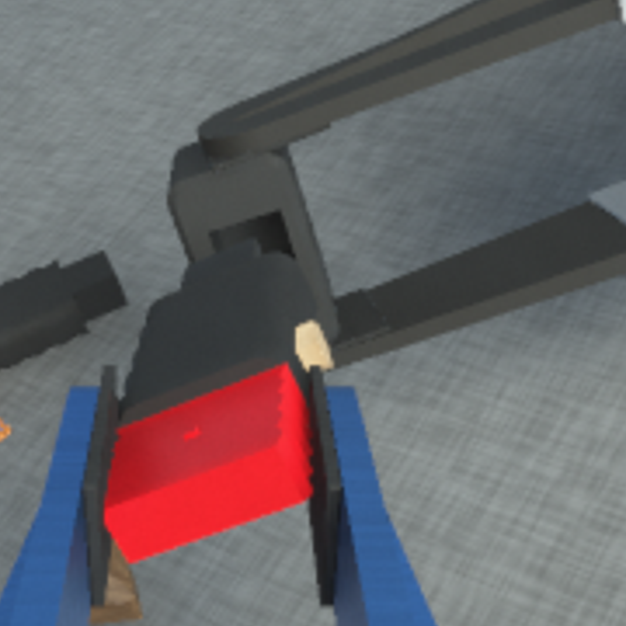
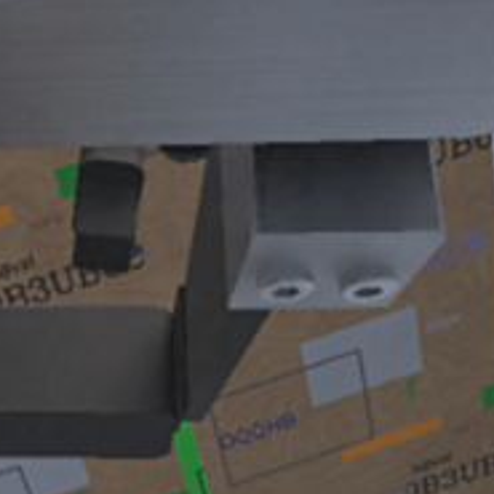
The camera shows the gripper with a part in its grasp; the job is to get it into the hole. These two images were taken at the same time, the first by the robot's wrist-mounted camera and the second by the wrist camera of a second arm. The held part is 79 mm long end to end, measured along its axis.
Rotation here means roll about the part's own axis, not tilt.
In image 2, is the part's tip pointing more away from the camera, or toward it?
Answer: toward
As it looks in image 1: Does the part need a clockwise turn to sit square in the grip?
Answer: yes
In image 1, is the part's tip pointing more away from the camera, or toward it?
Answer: away
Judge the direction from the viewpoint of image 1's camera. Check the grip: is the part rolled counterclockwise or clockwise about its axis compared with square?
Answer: counterclockwise
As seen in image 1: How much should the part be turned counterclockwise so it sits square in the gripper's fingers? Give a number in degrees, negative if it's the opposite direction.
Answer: -25
